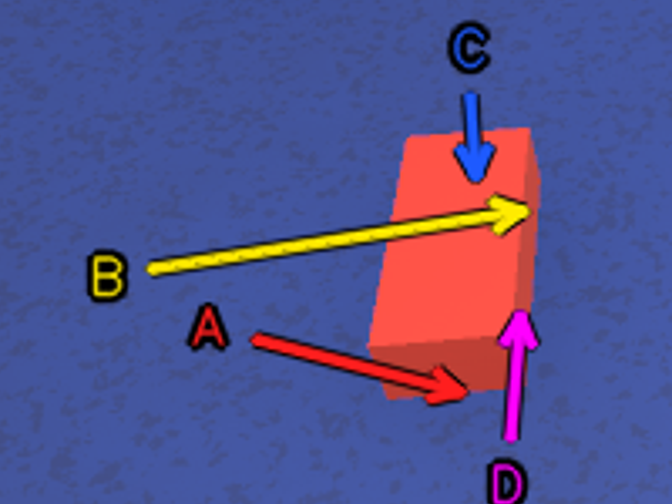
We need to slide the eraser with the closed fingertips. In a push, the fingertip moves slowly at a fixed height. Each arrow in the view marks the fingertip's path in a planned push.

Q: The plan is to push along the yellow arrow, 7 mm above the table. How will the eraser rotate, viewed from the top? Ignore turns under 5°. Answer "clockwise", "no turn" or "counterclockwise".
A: clockwise
